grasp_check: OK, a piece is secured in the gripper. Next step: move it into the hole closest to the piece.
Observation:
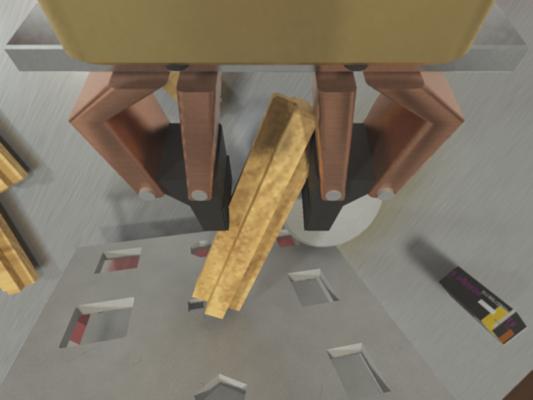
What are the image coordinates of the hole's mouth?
[211, 302]

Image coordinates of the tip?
[216, 299]

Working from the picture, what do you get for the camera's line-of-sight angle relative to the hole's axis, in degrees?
51°

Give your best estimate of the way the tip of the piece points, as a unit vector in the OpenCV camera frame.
[-0.38, 0.81, 0.44]

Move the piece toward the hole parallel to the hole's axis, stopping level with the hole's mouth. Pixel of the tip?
[217, 310]

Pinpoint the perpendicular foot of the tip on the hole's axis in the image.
[210, 291]

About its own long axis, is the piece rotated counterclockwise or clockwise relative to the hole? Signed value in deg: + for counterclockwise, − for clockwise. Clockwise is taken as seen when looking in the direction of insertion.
-12

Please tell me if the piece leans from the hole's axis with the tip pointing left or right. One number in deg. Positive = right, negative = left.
-22

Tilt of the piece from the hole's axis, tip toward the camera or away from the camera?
Away

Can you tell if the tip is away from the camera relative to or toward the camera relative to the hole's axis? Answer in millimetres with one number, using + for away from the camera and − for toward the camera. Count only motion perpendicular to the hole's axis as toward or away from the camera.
-5.9

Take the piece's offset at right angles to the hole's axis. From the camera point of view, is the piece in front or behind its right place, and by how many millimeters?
In front, 5.9 mm

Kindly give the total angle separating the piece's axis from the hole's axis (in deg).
24°
